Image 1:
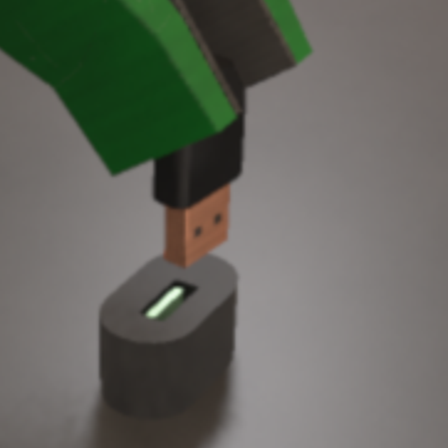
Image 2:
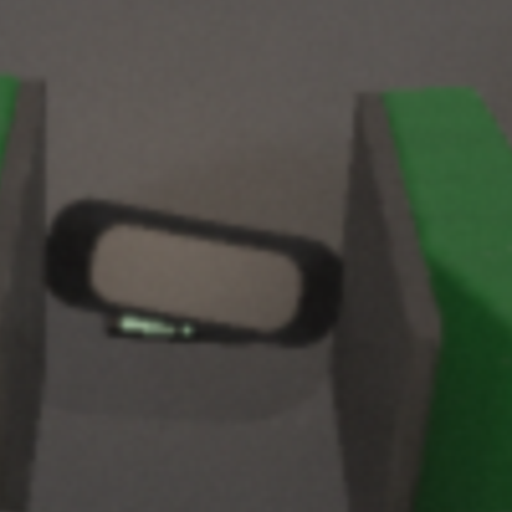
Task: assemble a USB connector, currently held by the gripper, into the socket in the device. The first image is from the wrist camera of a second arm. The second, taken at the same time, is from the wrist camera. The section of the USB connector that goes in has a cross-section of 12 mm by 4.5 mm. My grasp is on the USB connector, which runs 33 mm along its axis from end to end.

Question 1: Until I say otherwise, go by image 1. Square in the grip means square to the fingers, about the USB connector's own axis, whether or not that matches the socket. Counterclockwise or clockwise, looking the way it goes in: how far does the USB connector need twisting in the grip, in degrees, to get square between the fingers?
counterclockwise, 9 degrees
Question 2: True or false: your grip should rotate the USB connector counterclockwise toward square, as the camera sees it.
True
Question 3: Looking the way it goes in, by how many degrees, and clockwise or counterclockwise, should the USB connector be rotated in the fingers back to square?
It should be rotated 9° counterclockwise back to square.
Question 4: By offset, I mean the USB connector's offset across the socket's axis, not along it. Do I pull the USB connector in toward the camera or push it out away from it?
Push it out away from the camera, 2.3 mm.
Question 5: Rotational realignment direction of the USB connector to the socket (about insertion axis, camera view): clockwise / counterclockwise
counterclockwise
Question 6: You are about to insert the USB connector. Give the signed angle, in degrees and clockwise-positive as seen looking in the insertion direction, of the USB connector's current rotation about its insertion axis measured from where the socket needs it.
+8°
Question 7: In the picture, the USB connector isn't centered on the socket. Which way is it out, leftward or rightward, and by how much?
Rightward, 4.3 mm
